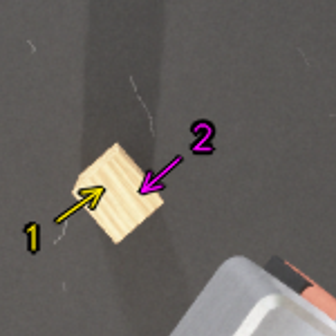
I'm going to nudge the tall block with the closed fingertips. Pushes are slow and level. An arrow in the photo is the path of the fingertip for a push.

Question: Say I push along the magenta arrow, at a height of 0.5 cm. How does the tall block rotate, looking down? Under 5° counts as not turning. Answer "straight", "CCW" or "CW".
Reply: CW
